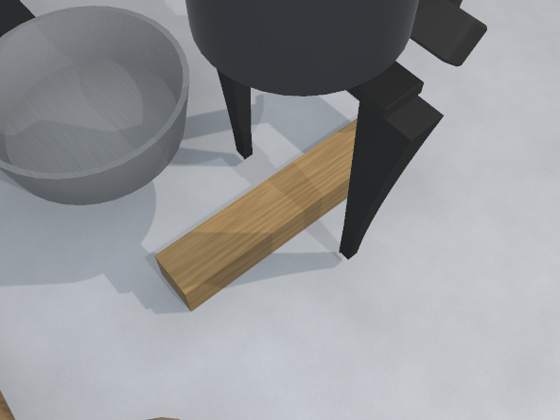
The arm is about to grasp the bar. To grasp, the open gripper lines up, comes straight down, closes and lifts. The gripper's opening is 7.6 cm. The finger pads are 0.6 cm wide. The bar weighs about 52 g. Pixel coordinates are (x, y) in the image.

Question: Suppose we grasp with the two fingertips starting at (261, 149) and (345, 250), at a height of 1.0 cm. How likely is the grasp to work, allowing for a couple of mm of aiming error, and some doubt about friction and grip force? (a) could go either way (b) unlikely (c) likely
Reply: c
